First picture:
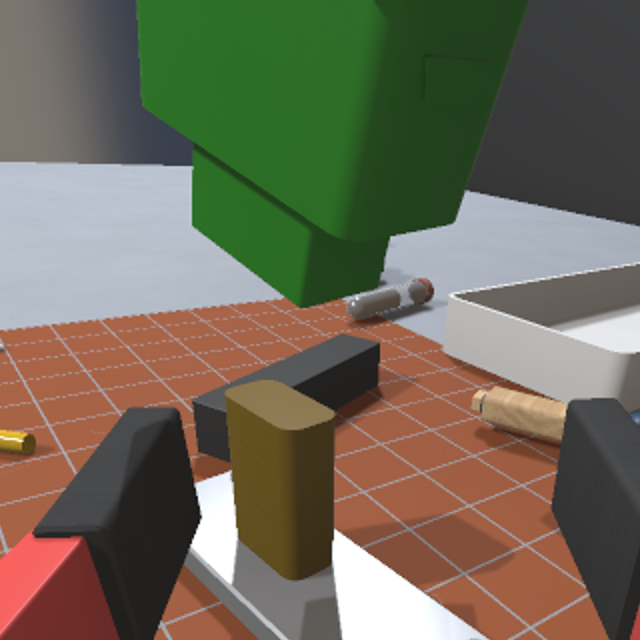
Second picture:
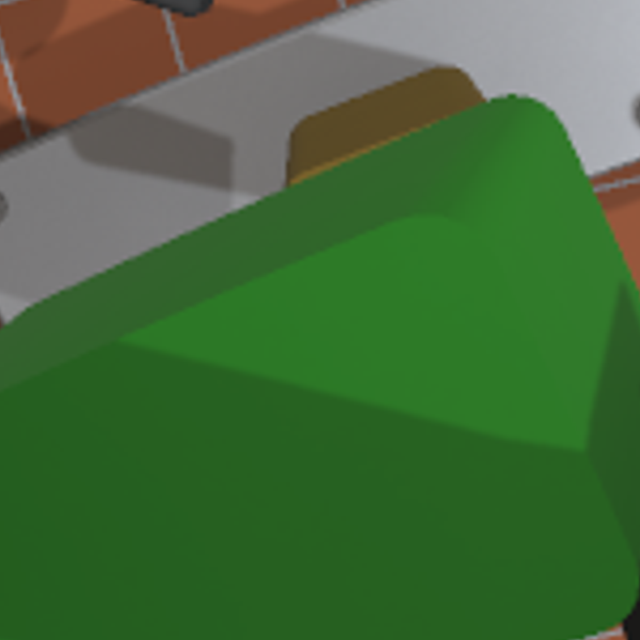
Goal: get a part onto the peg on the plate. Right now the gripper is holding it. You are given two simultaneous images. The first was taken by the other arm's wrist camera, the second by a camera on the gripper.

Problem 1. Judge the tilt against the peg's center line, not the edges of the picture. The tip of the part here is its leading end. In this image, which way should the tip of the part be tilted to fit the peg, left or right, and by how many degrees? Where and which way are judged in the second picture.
Left, 15.9 degrees
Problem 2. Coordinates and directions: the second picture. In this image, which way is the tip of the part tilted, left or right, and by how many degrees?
Right, 15.9 degrees
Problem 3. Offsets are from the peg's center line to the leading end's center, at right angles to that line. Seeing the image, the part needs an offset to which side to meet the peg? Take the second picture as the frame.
The right
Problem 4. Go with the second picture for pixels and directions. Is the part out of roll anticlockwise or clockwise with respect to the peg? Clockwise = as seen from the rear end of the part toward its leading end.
anticlockwise
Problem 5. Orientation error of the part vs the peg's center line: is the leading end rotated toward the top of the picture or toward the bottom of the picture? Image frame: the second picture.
up
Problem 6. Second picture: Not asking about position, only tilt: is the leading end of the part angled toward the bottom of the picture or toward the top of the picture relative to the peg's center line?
up
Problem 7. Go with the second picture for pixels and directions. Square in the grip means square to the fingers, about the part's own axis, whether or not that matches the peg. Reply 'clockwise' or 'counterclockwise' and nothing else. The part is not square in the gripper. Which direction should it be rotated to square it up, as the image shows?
clockwise
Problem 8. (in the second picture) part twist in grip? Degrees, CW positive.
-27.8°
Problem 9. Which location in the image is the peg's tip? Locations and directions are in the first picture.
(278, 403)
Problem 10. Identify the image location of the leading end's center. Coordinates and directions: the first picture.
(285, 256)
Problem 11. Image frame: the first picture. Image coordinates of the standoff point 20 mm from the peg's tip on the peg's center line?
(274, 305)
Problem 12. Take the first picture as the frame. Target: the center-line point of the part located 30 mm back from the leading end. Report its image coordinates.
(310, 58)
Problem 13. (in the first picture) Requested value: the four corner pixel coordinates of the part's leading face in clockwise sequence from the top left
(188, 224), (272, 213), (381, 288), (301, 311)
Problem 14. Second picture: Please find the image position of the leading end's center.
(371, 284)
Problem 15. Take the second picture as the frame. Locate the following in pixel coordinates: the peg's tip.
(405, 199)
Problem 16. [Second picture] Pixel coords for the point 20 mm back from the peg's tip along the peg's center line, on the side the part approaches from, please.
(417, 245)
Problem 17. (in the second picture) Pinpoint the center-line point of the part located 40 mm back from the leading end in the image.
(220, 494)
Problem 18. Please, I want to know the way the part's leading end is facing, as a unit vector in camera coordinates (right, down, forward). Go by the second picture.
[0.28, -0.48, 0.83]
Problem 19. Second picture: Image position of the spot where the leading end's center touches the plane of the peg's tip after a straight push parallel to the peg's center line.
(362, 210)
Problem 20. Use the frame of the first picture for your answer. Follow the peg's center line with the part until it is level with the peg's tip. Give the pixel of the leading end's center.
(289, 411)
